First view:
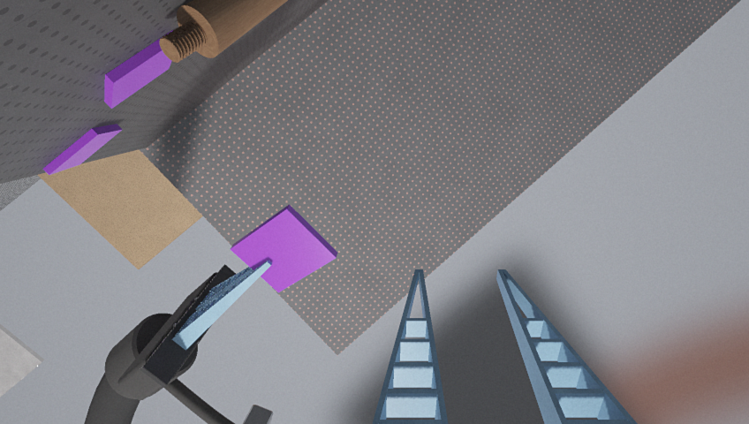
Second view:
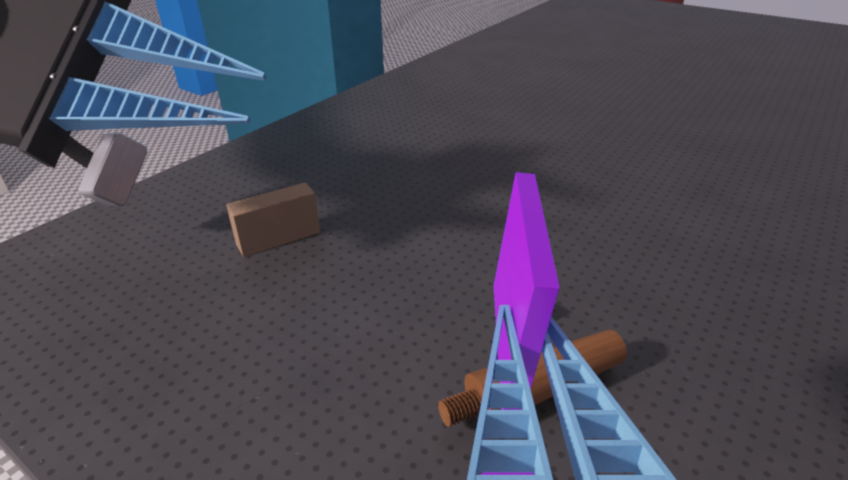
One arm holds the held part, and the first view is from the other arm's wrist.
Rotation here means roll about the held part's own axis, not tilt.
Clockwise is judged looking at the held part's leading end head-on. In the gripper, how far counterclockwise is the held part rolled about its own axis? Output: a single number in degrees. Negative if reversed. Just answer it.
+5
